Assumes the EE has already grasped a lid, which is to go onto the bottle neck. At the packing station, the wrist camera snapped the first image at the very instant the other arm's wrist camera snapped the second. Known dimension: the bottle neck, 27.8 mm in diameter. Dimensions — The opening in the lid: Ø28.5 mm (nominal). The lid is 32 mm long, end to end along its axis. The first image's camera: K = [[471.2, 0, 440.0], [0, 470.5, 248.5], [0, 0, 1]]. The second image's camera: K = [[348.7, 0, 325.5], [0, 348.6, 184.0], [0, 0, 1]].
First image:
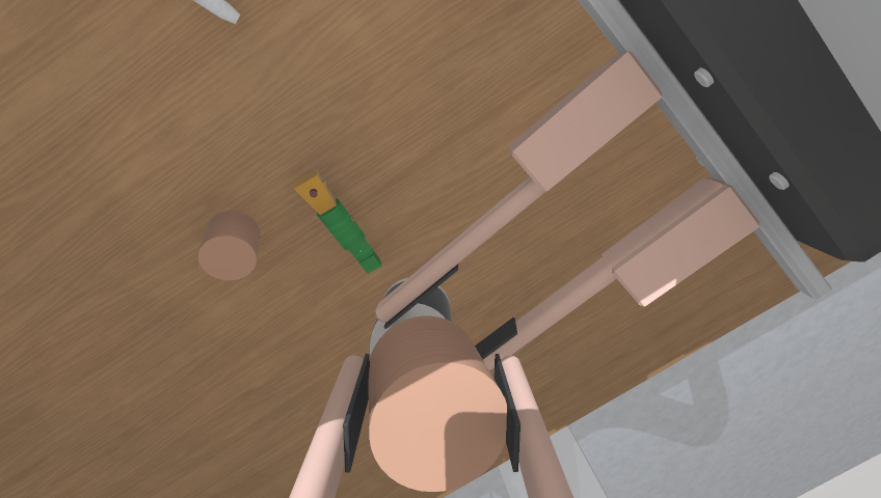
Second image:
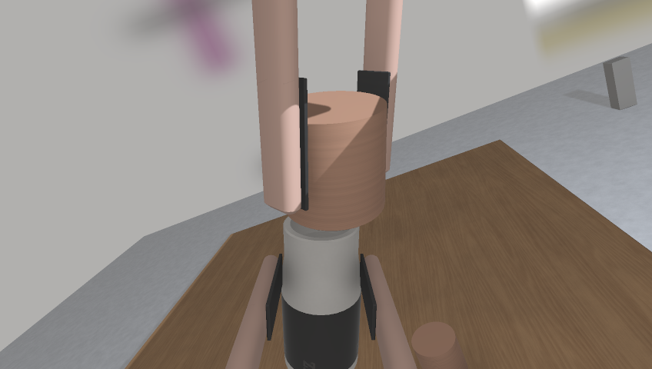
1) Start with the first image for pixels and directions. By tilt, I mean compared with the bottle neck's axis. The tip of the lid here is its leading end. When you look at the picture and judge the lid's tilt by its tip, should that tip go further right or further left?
The tip should go further right.
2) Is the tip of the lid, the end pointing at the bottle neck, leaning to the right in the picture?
No
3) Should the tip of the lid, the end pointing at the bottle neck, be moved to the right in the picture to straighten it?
Yes
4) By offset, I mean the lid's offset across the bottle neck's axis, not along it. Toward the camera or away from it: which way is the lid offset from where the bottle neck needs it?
Toward
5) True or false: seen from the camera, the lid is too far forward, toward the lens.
True
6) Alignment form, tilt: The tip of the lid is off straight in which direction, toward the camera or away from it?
The tip is off straight by 3° away from the camera.
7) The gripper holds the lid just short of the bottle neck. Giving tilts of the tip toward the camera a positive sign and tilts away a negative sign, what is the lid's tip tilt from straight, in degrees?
-3°
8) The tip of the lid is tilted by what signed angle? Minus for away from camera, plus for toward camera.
-3°
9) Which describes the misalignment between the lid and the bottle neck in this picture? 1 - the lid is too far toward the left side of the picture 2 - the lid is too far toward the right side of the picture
2
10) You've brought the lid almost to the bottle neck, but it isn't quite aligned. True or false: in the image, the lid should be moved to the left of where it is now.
True
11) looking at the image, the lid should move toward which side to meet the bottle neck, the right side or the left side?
the left side
